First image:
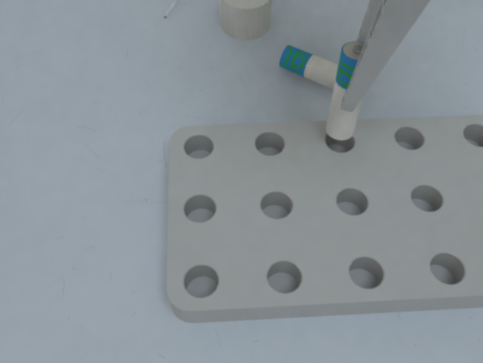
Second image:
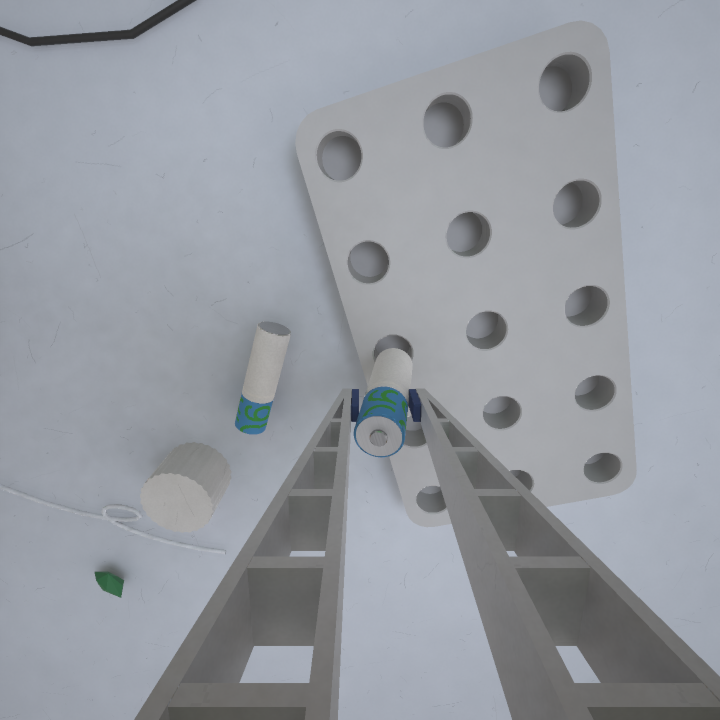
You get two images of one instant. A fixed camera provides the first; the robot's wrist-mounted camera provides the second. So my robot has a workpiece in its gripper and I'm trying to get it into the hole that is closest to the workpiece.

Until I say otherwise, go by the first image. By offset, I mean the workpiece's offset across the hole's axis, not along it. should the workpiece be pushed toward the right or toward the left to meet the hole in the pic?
toward the right
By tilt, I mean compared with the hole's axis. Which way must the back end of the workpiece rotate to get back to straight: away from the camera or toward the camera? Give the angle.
Toward the camera, 6°
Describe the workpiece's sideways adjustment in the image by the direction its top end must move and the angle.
Right, 2°
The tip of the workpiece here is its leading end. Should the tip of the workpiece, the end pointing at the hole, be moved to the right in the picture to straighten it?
No
